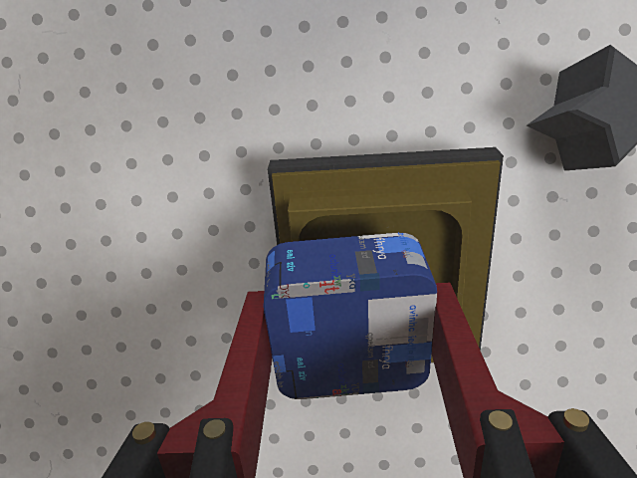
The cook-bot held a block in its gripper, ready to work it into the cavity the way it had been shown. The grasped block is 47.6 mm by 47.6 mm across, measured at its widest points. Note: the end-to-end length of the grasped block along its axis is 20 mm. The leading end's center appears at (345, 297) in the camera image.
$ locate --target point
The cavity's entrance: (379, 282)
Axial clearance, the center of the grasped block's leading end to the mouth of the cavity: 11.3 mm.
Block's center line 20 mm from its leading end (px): (352, 342)
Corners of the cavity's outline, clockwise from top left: (295, 217), (464, 208), (453, 340), (308, 345)
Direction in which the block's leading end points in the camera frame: [-0.05, -0.56, 0.82]
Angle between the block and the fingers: 5.9°
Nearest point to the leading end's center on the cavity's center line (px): (382, 302)
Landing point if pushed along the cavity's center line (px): (344, 277)
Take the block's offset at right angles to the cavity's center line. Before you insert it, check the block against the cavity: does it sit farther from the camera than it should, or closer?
Closer
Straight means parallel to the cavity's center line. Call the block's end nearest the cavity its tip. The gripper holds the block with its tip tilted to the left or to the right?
The tip is tilted to the left.
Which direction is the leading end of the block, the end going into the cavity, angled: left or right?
left
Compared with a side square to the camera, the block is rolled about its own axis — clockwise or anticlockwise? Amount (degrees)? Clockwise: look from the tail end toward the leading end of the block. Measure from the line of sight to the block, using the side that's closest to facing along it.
Clockwise, 4.3°
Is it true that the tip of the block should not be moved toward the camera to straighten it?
Yes
